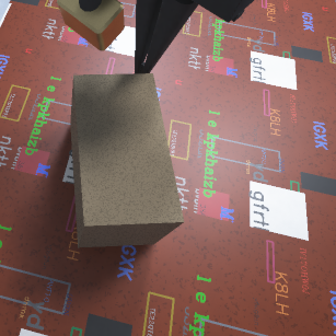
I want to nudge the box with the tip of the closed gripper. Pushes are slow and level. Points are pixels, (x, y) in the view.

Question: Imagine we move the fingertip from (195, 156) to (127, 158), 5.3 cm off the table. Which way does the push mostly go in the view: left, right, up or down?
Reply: left

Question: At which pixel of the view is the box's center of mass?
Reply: (114, 162)

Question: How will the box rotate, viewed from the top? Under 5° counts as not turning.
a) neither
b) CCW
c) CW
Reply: a
